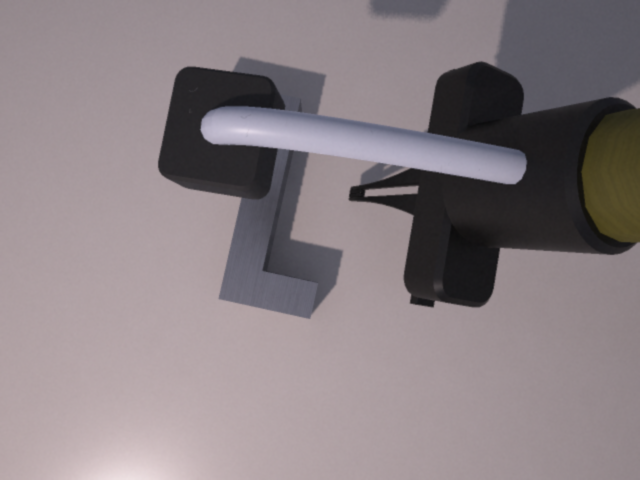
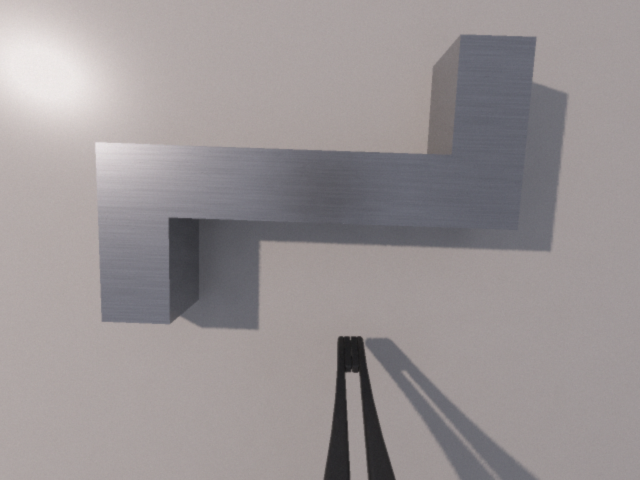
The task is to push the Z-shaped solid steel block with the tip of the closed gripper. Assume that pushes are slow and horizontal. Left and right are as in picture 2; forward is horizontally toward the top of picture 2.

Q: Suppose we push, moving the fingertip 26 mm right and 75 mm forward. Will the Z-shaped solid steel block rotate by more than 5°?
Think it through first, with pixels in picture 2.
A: The push goes from (350, 338) to (420, 145).
In picture 2, it goes mostly up.
The center of mass is at (309, 187).
The push's line passes right of the center of mass.
Pushing up, right of the center of mass, turns it counterclockwise.
Answer: Yes
